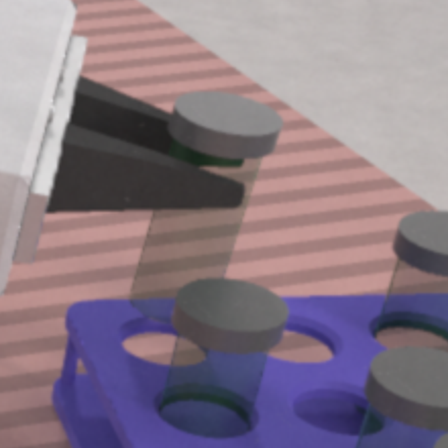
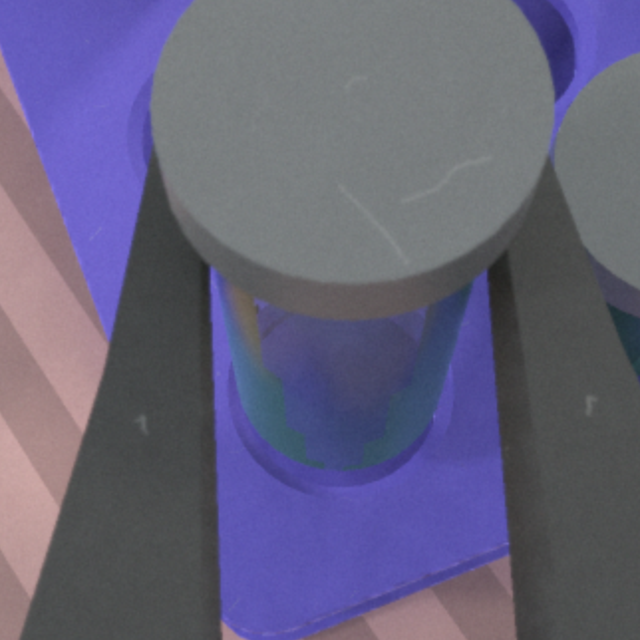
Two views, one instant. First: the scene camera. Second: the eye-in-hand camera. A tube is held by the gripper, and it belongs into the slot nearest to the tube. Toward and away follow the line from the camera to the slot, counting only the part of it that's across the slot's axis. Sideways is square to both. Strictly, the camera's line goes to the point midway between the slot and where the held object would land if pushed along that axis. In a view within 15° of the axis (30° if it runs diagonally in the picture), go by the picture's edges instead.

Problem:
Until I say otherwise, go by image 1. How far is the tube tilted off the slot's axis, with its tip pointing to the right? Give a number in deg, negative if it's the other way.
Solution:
-4
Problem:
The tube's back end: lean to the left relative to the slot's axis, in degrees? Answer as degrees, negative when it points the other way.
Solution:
-4
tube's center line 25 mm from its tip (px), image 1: [190, 238]
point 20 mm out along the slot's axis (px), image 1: [178, 286]
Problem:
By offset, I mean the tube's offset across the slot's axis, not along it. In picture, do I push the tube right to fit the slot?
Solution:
Yes
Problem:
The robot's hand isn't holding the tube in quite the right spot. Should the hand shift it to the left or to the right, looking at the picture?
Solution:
It should shift it to the right.
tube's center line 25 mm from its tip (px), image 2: [342, 299]
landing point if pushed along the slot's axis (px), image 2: [336, 395]
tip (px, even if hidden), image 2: [339, 372]
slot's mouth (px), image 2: [340, 386]
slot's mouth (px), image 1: [166, 340]
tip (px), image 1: [169, 306]
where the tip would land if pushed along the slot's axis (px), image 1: [162, 338]
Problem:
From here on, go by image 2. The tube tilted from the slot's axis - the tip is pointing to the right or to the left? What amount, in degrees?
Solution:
right, 1 degree
